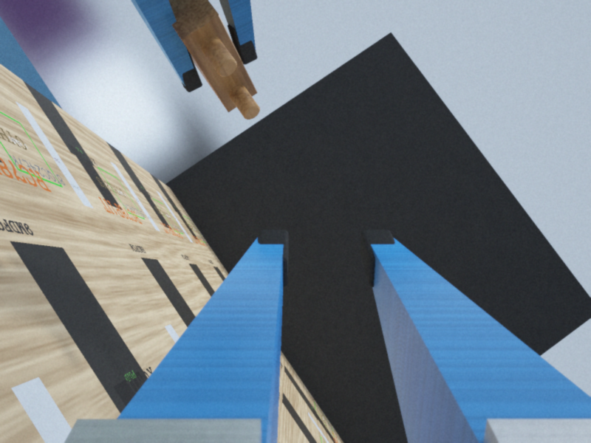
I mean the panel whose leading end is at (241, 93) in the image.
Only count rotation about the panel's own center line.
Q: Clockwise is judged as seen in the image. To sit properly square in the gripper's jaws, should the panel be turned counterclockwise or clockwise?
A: Clockwise

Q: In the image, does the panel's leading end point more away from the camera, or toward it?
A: Toward

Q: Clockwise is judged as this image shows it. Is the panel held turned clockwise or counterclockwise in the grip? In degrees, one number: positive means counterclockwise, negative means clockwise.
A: +12
